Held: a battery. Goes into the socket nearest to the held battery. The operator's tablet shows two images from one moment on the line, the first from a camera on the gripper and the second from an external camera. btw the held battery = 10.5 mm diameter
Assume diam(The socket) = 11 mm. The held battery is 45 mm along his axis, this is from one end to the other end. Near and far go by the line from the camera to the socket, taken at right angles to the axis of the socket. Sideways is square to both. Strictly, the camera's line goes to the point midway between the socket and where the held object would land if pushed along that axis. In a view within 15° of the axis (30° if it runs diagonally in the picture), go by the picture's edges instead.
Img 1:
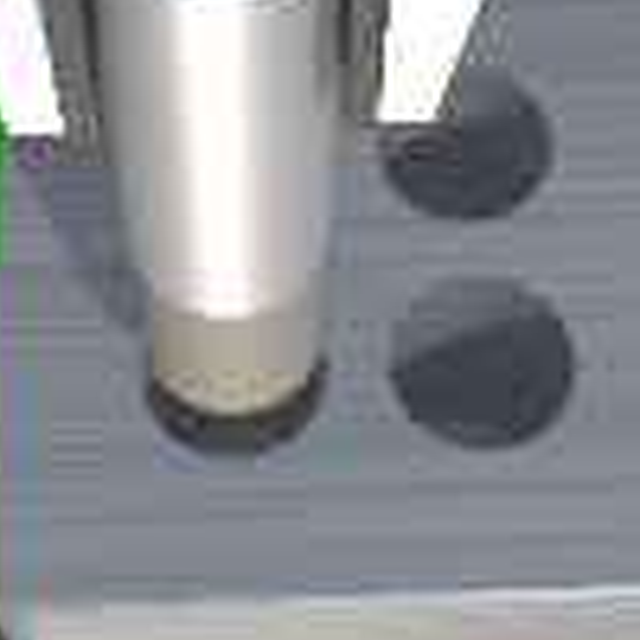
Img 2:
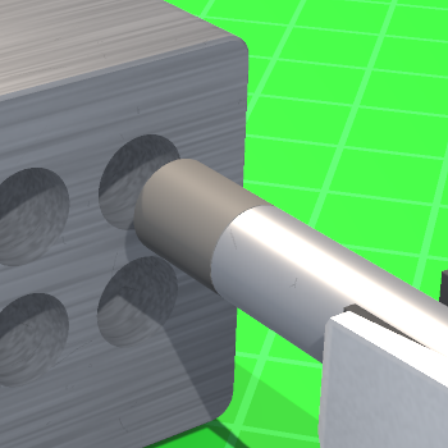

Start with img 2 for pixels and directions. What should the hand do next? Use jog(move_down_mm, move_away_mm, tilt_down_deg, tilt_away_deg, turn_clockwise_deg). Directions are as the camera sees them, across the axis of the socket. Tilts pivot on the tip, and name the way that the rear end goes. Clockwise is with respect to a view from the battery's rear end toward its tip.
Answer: jog(-0.2, 0.0, 0, 0, 0)
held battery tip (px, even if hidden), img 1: [232, 328]
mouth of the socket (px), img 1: [233, 369]
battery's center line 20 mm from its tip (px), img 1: [225, 163]
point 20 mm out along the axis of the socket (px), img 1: [224, 218]
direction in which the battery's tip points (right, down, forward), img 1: [0.01, 0.50, 0.86]
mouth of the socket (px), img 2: [140, 182]
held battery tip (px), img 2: [172, 204]
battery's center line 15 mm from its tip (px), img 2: [263, 261]
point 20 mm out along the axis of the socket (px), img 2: [260, 256]
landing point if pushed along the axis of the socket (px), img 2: [139, 183]
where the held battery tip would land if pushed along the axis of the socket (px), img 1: [235, 367]
